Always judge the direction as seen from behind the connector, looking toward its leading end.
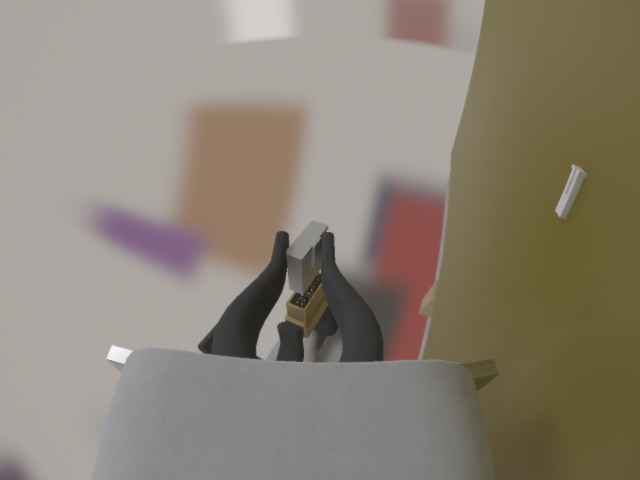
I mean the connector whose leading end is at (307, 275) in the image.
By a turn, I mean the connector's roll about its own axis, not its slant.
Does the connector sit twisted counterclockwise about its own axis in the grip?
No
